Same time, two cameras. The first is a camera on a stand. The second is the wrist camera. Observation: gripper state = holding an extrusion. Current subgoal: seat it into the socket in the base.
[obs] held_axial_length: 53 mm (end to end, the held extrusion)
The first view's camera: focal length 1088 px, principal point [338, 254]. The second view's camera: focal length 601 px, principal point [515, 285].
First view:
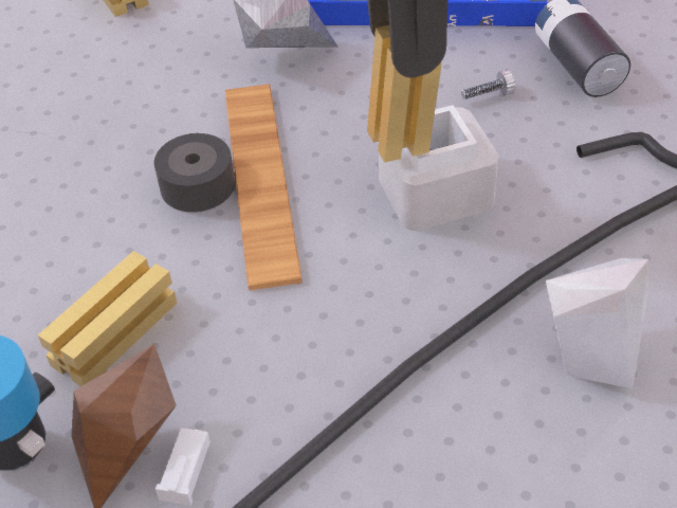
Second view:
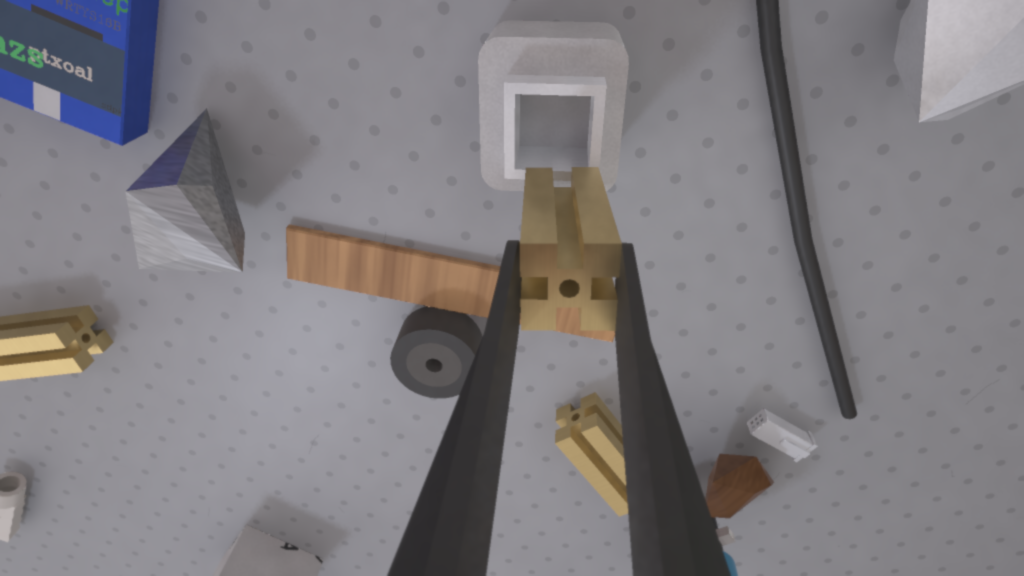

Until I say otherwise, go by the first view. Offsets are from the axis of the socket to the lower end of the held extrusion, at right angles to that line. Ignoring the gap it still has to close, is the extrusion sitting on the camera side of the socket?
Yes
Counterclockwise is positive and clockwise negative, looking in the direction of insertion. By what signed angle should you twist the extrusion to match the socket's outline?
-1.6°
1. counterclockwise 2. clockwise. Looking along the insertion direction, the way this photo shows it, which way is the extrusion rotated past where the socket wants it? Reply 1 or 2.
1
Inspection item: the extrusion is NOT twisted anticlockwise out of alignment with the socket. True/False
False
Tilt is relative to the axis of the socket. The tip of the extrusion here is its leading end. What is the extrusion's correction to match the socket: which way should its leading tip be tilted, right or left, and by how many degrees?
Right, 5.3 degrees
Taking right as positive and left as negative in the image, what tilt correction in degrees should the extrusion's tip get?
5.3°
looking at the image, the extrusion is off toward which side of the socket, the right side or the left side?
the left side
